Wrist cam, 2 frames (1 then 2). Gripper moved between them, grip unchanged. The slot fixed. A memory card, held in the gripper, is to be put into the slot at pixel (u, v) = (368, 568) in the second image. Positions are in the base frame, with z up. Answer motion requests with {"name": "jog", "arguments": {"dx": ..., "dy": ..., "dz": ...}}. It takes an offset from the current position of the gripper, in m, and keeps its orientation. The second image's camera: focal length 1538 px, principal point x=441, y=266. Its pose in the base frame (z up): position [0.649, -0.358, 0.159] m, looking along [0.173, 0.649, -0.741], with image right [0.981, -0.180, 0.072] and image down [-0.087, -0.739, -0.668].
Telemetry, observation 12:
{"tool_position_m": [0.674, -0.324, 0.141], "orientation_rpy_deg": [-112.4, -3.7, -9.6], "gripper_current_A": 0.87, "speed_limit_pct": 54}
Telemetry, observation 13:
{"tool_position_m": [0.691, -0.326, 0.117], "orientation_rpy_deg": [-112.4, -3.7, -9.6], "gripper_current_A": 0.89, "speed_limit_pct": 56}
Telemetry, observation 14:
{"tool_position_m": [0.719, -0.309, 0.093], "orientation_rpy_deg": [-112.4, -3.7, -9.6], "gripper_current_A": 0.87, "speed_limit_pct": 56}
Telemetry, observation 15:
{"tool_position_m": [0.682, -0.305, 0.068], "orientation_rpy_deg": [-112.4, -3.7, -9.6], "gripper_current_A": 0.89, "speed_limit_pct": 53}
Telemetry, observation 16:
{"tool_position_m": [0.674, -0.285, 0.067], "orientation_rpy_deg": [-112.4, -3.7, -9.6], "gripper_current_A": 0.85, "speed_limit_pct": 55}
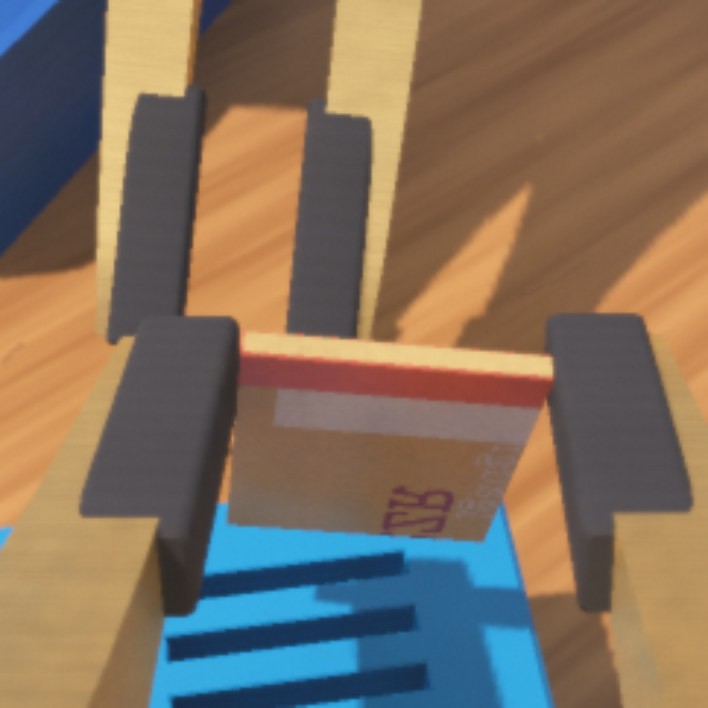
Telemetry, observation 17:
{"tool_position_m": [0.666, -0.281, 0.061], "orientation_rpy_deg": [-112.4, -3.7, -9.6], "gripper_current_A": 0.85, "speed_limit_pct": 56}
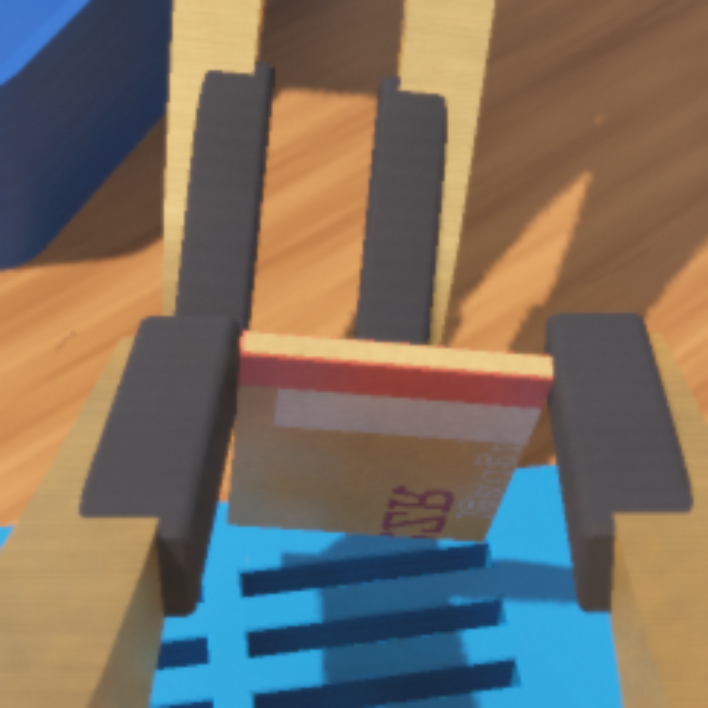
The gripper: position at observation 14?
[0.719, -0.309, 0.093]
